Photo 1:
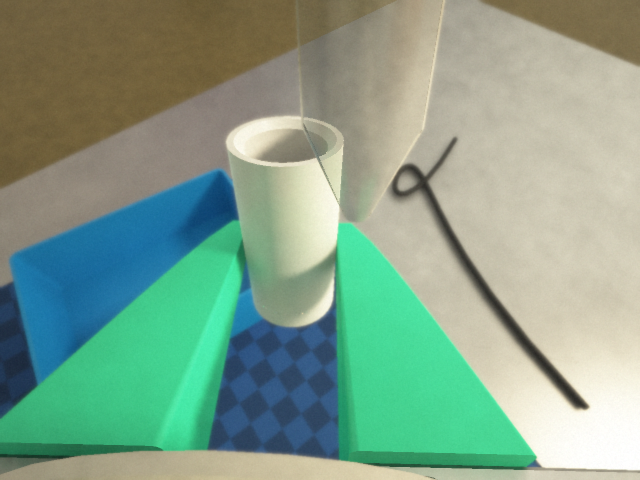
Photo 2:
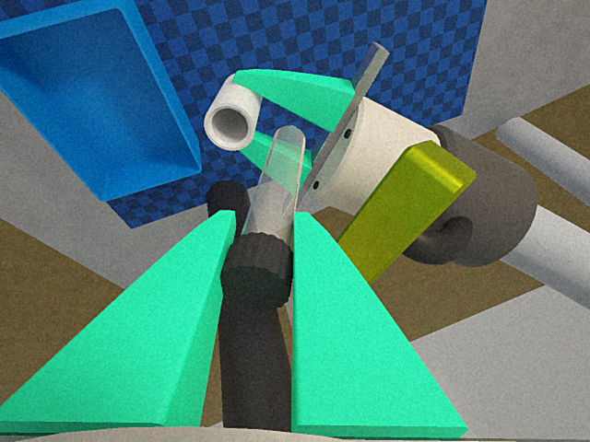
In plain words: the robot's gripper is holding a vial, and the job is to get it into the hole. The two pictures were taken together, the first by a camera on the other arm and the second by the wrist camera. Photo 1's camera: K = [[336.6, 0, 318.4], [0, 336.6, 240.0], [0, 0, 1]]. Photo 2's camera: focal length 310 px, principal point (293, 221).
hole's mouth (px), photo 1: (285, 138)
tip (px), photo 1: (356, 215)
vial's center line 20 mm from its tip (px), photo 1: (366, 46)
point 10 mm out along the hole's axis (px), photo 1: (282, 84)
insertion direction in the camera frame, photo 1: [-0.02, 0.75, 0.66]
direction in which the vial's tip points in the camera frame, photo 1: [0.02, 0.81, 0.59]
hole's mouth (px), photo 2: (229, 127)
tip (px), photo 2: (292, 129)
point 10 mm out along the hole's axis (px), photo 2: (225, 137)
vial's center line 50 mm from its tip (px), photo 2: (277, 191)
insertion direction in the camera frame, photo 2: [0.00, -0.65, 0.76]
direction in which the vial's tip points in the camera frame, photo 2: [0.09, -0.64, 0.76]
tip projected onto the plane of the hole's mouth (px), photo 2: (292, 128)
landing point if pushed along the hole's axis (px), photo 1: (355, 221)
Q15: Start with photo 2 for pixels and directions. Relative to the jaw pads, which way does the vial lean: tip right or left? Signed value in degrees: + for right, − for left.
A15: 5
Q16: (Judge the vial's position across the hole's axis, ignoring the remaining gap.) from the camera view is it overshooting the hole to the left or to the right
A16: to the right
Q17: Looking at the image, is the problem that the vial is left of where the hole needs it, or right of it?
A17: It's right of it.
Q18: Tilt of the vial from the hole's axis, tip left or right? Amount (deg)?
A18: right, 5°
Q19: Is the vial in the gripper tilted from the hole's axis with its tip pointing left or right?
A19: right
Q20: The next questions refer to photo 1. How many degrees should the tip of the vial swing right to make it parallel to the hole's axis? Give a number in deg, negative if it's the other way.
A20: -2
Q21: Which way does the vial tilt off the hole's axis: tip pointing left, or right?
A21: right
